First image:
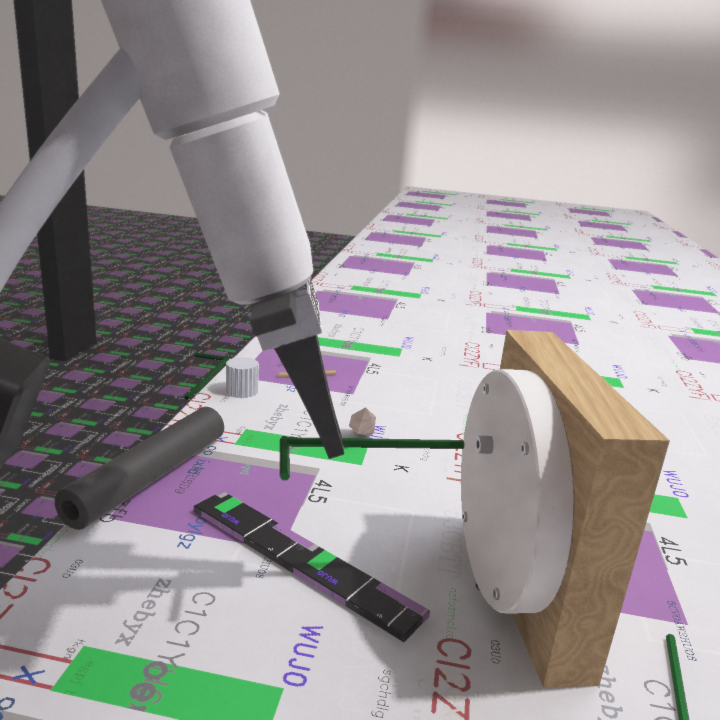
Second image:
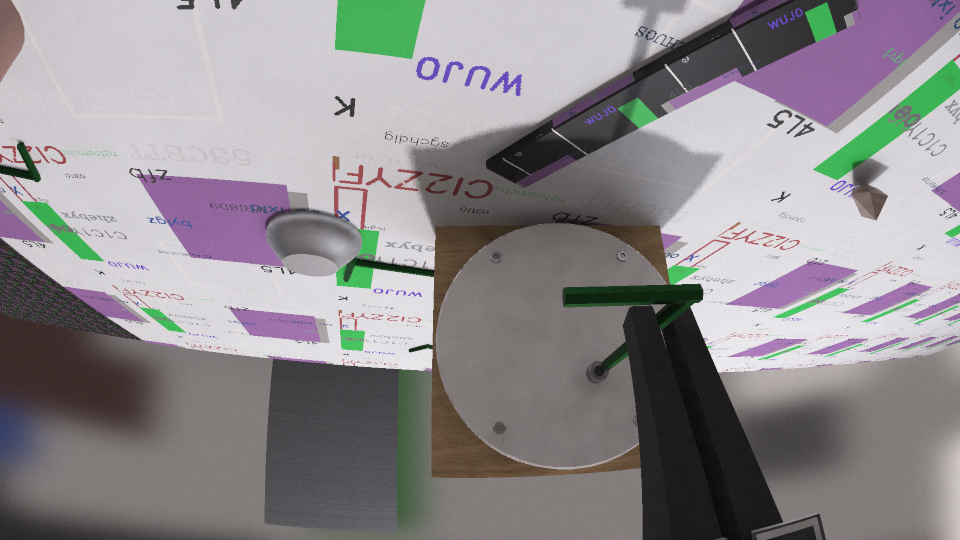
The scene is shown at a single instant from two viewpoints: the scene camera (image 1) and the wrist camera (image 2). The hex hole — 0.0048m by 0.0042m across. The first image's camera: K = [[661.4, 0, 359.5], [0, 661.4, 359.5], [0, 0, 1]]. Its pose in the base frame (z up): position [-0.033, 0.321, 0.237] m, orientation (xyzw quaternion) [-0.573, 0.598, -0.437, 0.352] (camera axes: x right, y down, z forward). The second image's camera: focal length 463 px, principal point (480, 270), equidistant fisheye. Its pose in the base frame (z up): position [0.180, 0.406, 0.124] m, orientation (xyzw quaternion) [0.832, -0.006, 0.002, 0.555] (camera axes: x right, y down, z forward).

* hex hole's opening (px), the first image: (477, 444)
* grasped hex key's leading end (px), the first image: (463, 444)
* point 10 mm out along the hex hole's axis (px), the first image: (456, 444)
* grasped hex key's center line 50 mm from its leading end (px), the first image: (354, 442)
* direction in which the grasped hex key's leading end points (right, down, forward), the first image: [0.99, 0.03, 0.13]
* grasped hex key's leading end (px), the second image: (605, 366)
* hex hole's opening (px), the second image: (599, 370)
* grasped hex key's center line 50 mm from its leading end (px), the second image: (647, 331)
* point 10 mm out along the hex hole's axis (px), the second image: (605, 366)
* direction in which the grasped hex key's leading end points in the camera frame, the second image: [0.02, 0.38, 0.92]
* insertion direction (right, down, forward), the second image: [0.01, 0.38, 0.92]
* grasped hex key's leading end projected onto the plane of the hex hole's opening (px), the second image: (601, 369)
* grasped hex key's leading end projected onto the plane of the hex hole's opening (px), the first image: (477, 444)

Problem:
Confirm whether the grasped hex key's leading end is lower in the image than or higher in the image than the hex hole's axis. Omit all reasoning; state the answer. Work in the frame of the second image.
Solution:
higher

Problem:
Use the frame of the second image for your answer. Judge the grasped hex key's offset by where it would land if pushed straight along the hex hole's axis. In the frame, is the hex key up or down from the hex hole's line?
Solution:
It's up from the line in the frame.

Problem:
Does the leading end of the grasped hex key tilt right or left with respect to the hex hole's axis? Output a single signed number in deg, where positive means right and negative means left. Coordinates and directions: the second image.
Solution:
1

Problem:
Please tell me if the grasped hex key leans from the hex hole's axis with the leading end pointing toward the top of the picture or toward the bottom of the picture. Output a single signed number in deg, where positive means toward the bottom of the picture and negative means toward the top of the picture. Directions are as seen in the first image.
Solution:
0
